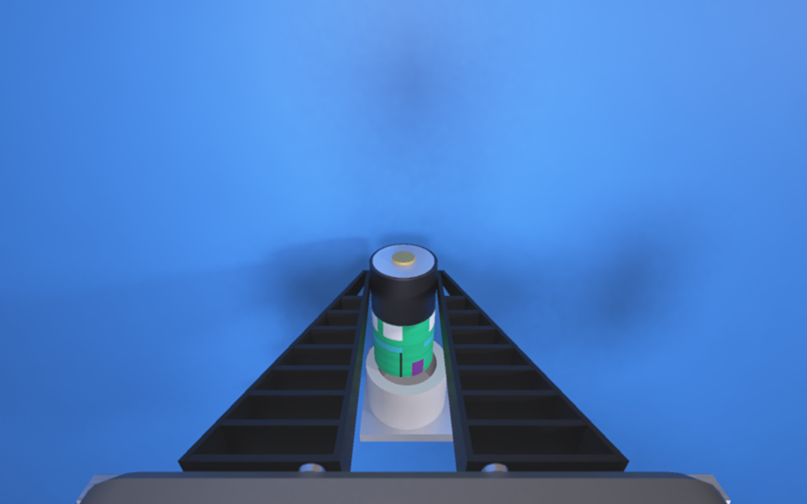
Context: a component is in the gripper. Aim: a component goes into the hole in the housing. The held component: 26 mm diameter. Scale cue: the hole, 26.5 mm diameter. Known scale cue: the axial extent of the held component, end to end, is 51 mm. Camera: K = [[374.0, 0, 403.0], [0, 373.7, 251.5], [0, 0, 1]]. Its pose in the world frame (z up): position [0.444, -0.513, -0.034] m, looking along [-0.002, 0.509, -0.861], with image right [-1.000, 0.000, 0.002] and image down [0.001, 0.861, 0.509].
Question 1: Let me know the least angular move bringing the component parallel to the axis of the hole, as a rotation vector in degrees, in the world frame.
[0, 0, 0]
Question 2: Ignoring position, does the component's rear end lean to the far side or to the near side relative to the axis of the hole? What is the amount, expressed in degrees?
0 deg
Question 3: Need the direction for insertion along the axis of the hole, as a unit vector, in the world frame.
[0.00, 1.00, 0.00]
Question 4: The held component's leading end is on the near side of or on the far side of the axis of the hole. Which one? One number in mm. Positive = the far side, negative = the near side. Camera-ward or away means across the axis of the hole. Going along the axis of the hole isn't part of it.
2.1
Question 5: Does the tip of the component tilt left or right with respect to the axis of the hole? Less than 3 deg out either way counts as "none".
none
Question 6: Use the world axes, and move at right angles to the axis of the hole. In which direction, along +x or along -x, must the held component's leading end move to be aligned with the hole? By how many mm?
-x, 1.5 mm
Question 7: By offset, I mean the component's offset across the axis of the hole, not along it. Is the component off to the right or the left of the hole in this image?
The left
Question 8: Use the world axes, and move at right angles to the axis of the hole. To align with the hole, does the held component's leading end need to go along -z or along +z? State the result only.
+z
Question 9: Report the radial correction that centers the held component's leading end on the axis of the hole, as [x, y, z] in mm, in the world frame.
[-1.5, 0.0, 2.1]
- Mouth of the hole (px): (406, 361)
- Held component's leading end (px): (403, 354)
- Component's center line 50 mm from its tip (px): (403, 259)
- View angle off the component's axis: 44 deg
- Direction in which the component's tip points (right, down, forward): [0.00, 0.86, 0.51]
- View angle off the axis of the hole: 43 deg
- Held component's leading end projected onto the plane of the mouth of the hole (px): (403, 357)
